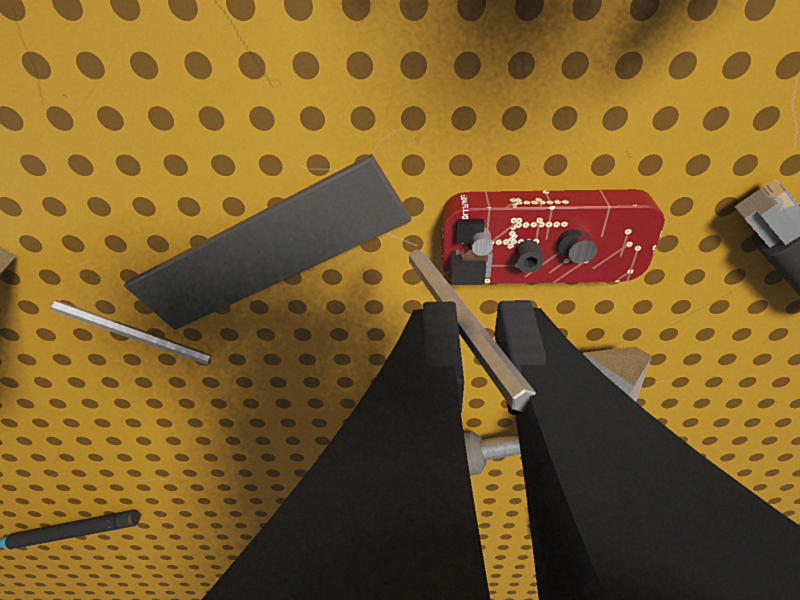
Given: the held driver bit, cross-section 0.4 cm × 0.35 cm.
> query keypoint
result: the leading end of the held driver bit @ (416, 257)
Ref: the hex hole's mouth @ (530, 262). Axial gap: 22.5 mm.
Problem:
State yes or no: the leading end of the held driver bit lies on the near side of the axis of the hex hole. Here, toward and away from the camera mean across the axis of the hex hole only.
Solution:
yes
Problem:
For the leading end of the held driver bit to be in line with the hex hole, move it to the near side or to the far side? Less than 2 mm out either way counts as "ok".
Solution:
far side
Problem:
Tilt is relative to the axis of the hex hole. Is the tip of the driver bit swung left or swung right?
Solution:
It's swung left.
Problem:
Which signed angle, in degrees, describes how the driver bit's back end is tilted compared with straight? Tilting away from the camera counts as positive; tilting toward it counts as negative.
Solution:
-9°
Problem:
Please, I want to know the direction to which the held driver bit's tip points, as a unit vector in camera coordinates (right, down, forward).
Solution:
[-0.27, -0.45, 0.85]
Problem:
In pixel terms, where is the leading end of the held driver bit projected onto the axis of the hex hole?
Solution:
(546, 316)
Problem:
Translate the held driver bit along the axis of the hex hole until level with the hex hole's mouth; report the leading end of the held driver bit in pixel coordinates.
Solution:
(415, 205)
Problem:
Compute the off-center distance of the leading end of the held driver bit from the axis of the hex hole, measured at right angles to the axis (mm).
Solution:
37.3
